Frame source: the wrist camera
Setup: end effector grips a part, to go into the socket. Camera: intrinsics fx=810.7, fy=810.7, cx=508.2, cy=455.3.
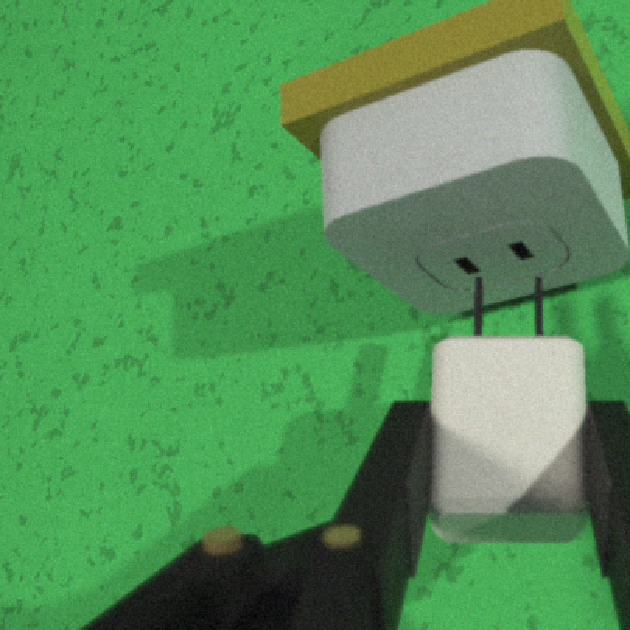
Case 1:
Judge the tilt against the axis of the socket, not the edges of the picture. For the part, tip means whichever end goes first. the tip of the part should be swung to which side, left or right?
left
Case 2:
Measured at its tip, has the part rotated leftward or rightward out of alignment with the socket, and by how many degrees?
Rightward, 4°
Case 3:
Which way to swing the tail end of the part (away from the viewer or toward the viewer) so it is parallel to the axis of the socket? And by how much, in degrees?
11° away
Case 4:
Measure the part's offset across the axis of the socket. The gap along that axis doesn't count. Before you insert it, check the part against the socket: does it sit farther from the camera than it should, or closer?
Farther
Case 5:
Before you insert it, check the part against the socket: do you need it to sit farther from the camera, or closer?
Closer
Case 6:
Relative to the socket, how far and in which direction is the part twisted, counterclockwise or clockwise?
It's twisted 23° clockwise.
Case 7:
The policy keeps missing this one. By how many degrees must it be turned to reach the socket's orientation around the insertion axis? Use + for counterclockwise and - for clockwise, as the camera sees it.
23°
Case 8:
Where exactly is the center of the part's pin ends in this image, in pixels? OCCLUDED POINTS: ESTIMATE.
(508, 284)
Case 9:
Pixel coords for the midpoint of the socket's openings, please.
(493, 258)
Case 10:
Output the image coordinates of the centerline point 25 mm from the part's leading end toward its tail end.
(508, 386)
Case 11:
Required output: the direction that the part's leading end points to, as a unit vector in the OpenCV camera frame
[0.00, -0.91, 0.41]
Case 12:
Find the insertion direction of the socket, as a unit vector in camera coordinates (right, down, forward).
[-0.08, -0.97, 0.24]
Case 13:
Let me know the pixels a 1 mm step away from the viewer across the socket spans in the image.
2.2
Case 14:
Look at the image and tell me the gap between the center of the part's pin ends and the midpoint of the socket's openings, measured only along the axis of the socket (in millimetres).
5.4
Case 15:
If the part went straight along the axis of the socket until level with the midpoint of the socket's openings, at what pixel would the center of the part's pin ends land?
(506, 262)
